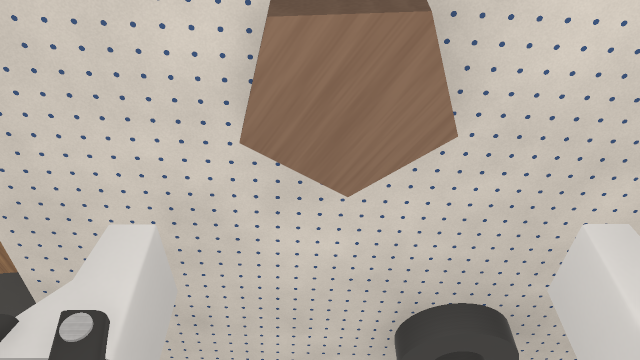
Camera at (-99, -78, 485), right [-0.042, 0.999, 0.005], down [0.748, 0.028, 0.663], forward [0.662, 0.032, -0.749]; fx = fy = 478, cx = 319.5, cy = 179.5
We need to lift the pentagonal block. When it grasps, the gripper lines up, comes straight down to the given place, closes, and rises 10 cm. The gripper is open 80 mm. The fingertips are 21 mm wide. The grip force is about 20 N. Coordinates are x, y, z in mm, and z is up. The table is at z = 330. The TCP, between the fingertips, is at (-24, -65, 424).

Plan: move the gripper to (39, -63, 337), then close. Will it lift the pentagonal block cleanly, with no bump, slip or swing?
No
